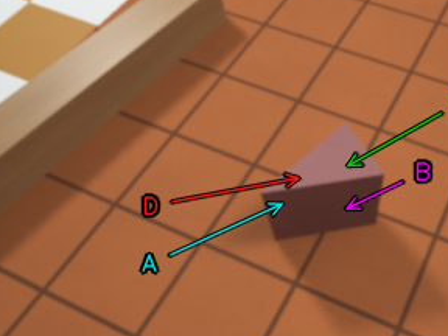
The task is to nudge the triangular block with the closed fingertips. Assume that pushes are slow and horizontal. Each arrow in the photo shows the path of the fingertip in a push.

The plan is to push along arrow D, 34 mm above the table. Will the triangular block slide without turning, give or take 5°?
No
